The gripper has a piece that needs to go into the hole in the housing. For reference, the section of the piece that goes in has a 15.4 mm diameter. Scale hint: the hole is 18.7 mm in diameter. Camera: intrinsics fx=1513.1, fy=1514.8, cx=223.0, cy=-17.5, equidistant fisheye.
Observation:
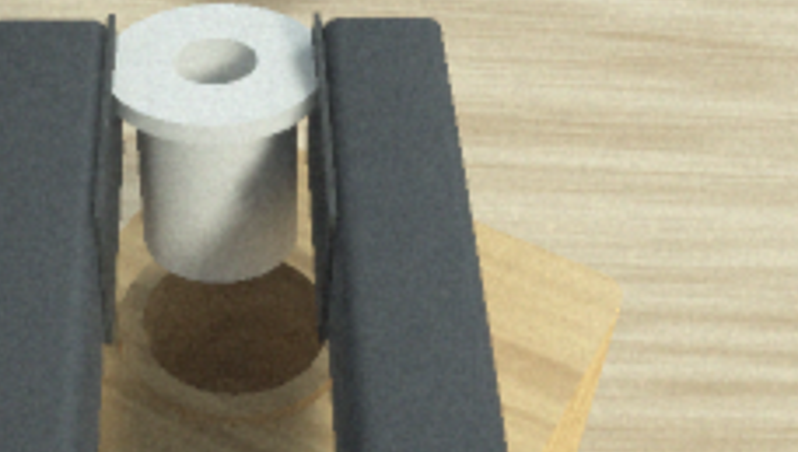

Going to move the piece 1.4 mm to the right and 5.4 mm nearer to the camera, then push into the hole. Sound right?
No. Tilt the piece's top 9° nearer to the camera, pivoting on its lower end. Then make that move, and guide it straight in.
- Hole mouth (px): (235, 320)
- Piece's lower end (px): (220, 232)
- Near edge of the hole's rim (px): (235, 395)
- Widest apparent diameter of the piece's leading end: 154 px
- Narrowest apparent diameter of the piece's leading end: 96 px
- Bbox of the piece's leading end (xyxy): [143, 185, 297, 282]
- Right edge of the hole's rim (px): (328, 319)
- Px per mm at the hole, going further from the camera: 7.7
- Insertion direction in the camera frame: [0.00, 0.78, 0.62]
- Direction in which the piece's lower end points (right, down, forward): [0.03, 0.87, 0.49]
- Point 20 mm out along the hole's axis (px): (235, 182)
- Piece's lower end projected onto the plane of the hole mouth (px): (221, 279)
